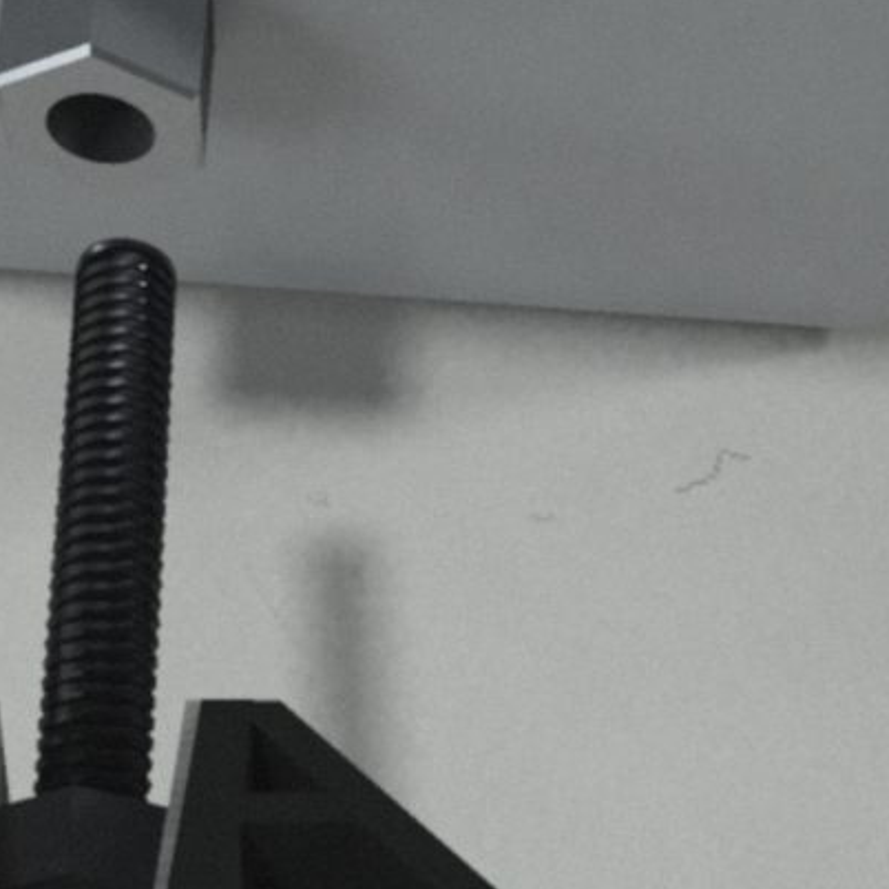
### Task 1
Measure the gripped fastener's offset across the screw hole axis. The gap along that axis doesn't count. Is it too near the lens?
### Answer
Yes
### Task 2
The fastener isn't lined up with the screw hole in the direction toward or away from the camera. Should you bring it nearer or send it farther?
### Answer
Farther
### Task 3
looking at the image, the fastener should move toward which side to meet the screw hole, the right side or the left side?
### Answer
the left side
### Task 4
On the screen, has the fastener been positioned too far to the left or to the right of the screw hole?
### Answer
It has been positioned too far to the right.
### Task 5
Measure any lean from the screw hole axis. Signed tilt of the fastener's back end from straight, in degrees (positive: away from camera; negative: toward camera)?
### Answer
-10°
